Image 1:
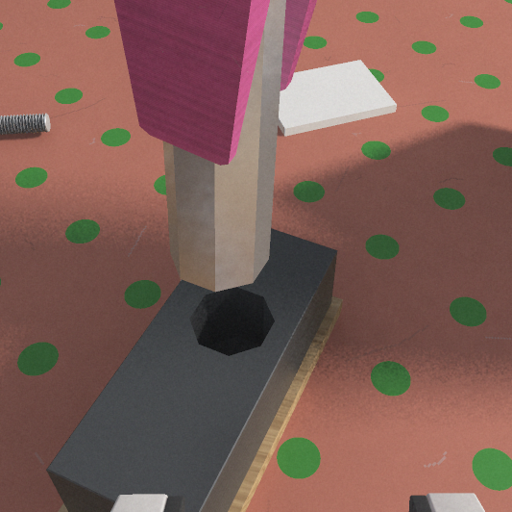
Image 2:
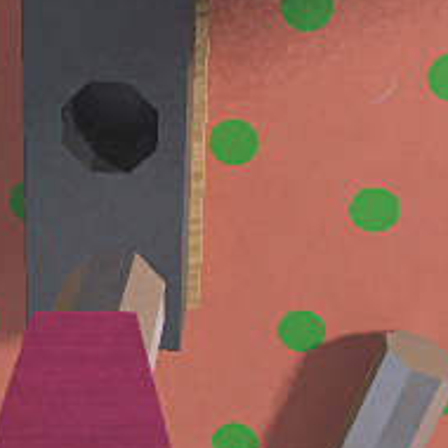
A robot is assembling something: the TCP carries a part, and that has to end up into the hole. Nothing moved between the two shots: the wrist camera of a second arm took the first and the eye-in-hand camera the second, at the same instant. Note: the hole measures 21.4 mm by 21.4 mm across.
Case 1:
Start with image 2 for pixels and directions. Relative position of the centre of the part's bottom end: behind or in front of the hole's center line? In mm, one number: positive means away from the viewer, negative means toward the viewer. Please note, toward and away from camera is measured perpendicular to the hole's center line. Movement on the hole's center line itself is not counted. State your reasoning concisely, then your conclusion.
Image 2: tip at (114, 298), hole at (109, 128)
Image 1: tip at (219, 256), hole at (232, 319)
Let g be the gap along the axis, d the offset away from image 2's camera, and s the offset to the right in image 2
s ≈ 11.4 mm
In image 2 it looks 29.2 mm out along the axis: 0.37 g + 0.93 d - 0.06 s = 29.2
In image 1 it looks 13.0 mm out along the axis: 0.59 g - 0.57 d - 0.57 s = 13.0
Solving: g = 46.3 mm, d = 13.7 mm
Answer: +13.7

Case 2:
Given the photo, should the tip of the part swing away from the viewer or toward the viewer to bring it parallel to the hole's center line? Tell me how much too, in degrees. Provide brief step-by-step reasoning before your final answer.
If it were straight, the part would be seen about 30° from end-on
It's seen about 24° from end-on
Its rear end leans 30 - 24 = 6° toward the viewer, so its tip points away from the viewer
Answer: Toward, 6°

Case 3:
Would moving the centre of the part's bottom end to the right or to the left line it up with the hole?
Left

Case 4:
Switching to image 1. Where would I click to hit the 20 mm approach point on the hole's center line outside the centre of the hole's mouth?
(229, 271)

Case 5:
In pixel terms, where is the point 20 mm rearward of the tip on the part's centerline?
(219, 177)

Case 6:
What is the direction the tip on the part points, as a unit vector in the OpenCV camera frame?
[-0.06, 0.75, 0.66]

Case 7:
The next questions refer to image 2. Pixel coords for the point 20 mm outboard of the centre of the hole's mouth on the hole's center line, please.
(96, 162)

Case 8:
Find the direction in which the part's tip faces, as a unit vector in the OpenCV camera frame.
[0.14, -0.20, 0.97]

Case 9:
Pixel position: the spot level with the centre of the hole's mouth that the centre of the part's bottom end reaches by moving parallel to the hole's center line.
(140, 198)

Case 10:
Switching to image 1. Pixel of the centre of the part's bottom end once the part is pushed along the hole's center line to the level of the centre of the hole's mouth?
(228, 377)

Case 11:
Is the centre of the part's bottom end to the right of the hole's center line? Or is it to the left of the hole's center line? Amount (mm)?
Left, 1.9 mm

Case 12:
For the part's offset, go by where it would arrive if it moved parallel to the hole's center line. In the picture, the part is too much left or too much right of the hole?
Too much left
